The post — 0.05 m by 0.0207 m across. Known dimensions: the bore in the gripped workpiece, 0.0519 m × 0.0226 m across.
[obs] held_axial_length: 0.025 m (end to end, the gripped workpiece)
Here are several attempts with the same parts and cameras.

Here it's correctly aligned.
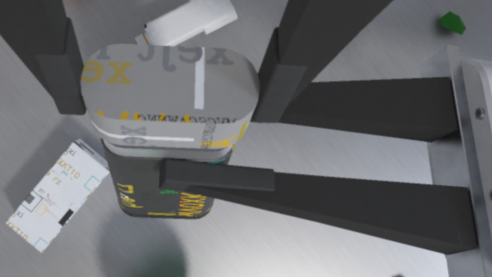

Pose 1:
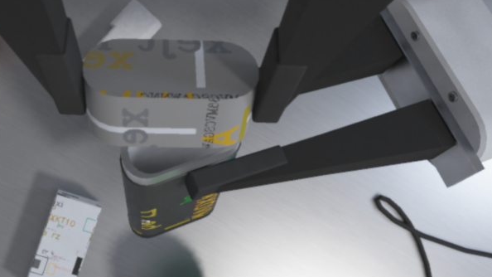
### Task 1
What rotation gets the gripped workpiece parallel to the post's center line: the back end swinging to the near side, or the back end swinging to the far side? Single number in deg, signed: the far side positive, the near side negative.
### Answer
-18
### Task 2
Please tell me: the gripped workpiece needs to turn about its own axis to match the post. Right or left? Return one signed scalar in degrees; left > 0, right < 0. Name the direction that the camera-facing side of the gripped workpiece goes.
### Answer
-21
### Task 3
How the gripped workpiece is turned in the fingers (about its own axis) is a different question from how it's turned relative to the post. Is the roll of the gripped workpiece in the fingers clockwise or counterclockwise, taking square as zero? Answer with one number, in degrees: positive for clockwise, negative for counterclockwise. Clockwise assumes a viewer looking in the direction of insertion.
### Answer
-2
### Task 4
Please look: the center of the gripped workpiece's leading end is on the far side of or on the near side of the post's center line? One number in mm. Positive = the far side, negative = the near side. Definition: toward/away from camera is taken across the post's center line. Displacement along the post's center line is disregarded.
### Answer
-3.8
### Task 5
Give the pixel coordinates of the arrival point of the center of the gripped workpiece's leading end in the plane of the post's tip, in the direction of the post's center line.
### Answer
(166, 147)
